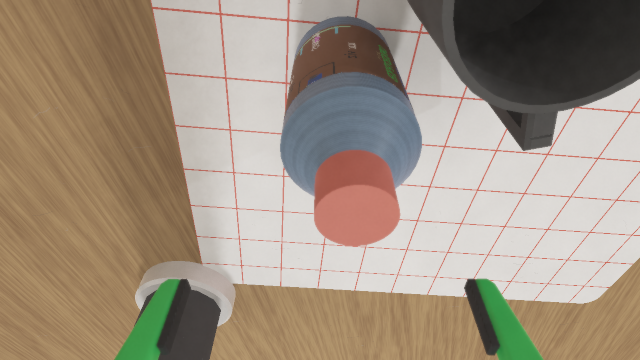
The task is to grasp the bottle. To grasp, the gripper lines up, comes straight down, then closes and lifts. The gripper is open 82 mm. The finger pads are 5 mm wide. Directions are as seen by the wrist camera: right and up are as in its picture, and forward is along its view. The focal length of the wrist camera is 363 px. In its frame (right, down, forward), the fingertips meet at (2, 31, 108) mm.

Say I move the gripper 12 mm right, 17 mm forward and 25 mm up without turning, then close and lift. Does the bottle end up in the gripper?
Yes
